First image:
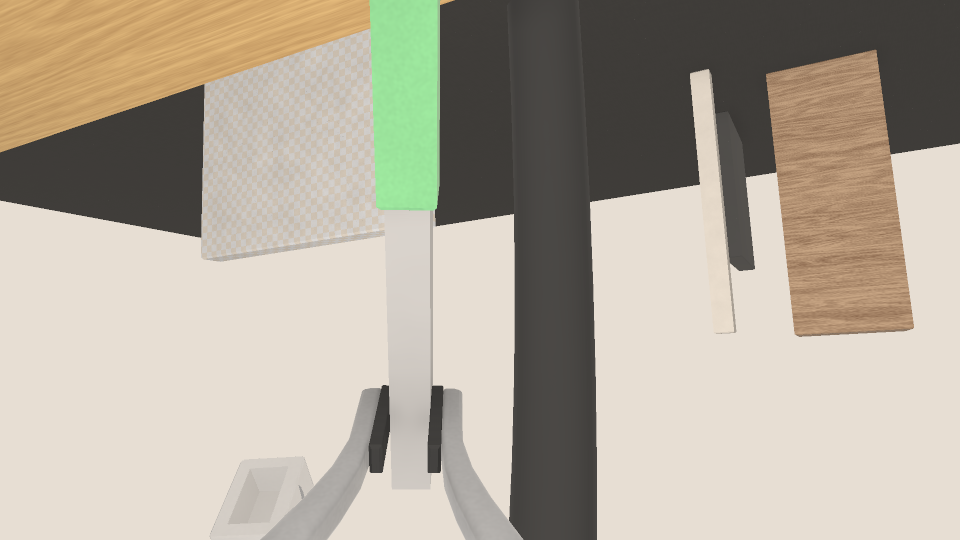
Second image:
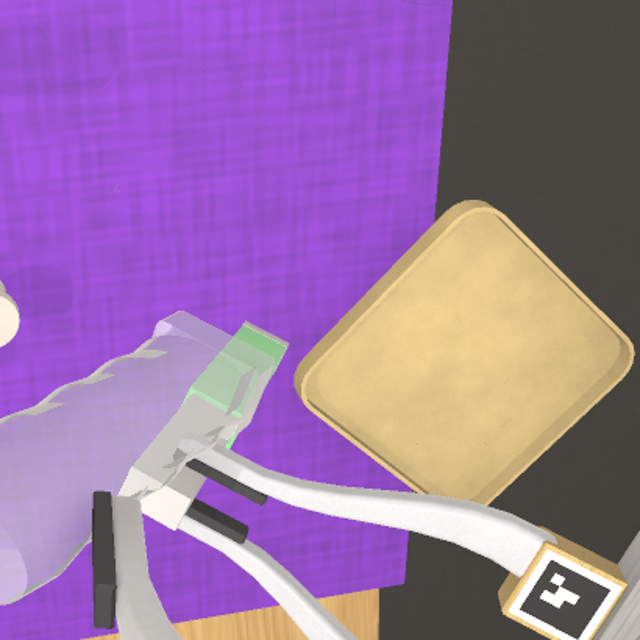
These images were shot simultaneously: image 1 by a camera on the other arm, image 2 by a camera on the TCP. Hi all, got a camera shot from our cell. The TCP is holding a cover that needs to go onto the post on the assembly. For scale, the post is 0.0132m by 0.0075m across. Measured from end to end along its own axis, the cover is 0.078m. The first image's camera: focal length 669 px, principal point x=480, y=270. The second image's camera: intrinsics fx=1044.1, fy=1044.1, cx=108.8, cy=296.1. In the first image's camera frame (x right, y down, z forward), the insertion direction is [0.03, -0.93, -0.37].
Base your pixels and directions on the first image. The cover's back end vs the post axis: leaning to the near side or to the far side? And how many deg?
8° to the far side
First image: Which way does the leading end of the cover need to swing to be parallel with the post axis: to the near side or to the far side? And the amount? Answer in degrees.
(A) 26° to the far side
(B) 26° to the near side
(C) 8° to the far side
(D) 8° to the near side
C
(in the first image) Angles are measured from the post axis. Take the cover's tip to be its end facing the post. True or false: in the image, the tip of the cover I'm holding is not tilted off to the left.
False
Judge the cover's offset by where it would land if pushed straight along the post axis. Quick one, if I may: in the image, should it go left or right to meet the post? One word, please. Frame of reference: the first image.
right
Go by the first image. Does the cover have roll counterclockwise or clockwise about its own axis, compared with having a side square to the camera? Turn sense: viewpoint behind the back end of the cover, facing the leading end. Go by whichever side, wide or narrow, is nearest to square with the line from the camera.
Counterclockwise
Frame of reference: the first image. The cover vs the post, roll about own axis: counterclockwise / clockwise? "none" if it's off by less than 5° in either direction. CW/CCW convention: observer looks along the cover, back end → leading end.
none
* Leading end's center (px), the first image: x=259, y=494
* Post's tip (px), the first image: x=413, y=467
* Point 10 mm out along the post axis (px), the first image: x=413, y=506
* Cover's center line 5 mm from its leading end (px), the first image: x=265, y=510
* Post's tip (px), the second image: x=153, y=498
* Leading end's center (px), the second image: x=214, y=367
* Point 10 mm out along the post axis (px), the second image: x=140, y=517
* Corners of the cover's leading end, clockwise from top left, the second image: x=179, y=307, x=277, y=358, x=248, y=427, x=154, y=375
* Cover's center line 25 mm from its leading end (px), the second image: x=153, y=407
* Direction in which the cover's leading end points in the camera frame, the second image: [0.48, -0.20, 0.86]
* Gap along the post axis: 7.1 mm
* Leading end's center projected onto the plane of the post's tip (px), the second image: x=221, y=358
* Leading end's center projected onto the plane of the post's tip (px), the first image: x=256, y=465
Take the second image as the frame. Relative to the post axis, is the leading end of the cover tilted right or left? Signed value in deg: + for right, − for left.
12
